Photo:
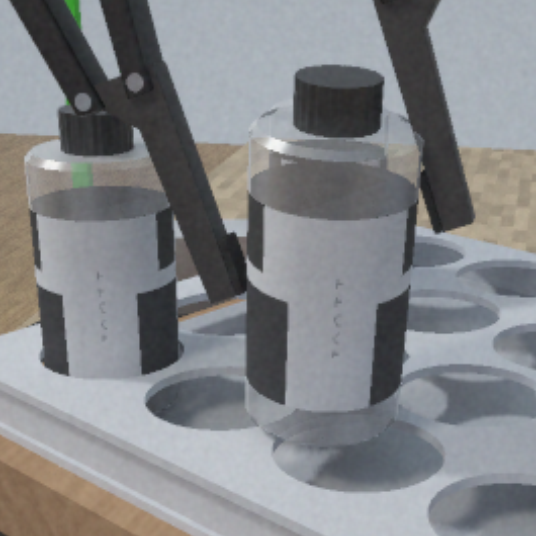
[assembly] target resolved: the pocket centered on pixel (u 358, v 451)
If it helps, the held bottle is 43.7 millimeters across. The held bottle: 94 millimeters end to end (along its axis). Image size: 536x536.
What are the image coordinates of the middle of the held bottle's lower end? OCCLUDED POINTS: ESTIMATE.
[321, 409]
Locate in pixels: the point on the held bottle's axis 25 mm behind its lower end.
[325, 331]
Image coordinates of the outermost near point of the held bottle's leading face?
[319, 446]
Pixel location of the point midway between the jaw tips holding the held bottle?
[340, 260]
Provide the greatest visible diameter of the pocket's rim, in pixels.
173
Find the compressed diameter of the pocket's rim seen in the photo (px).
78
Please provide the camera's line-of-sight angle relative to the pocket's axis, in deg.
63
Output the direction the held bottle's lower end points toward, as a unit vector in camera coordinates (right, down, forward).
[-0.04, 0.85, 0.52]
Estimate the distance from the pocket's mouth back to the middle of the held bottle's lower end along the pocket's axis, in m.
0.0024
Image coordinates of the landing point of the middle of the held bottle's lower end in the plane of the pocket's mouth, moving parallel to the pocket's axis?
[321, 417]
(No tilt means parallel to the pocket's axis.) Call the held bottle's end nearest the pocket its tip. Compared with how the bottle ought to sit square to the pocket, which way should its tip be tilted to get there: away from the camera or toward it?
Toward it
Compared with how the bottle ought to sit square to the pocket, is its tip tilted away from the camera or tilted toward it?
Away from the camera
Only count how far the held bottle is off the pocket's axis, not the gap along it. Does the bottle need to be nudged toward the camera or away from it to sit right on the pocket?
Toward it
